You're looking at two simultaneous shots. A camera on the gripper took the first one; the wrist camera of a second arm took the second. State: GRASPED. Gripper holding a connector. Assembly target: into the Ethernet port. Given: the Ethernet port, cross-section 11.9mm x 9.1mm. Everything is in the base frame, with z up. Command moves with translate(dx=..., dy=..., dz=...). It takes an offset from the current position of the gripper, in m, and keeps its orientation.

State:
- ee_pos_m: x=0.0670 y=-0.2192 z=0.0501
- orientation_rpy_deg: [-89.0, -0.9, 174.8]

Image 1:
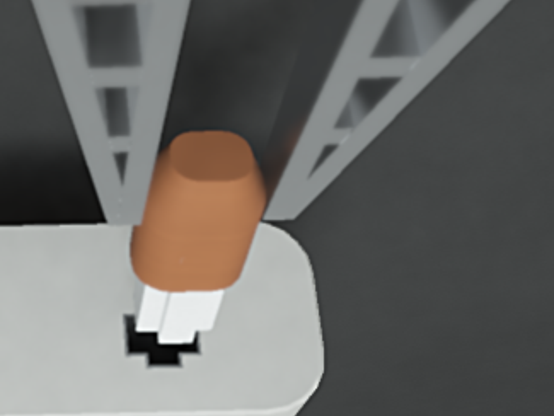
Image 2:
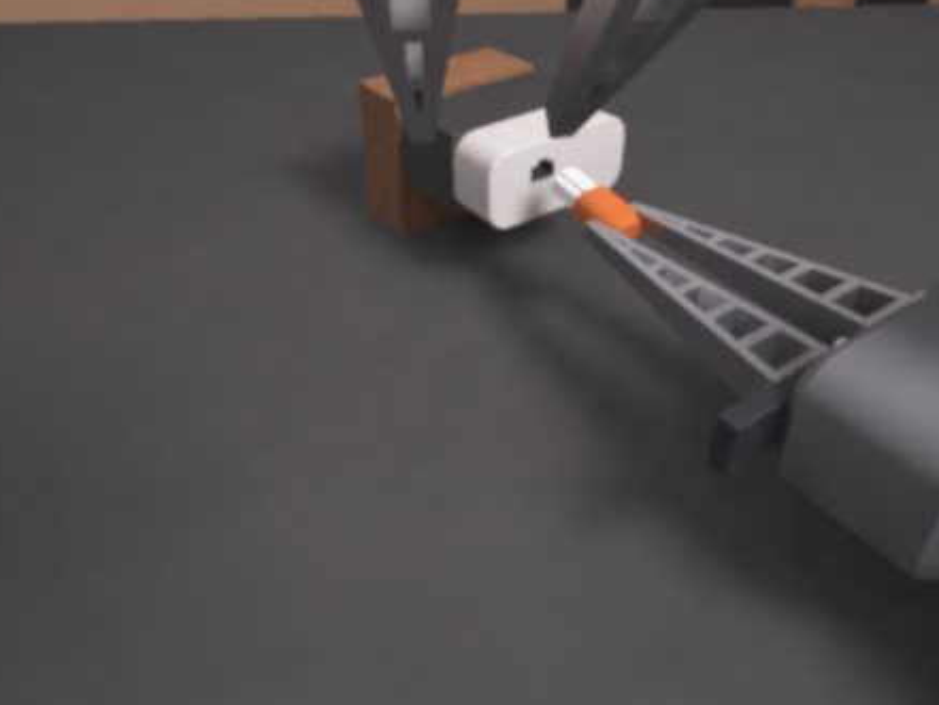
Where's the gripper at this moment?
x=0.0670 y=-0.2192 z=0.0501
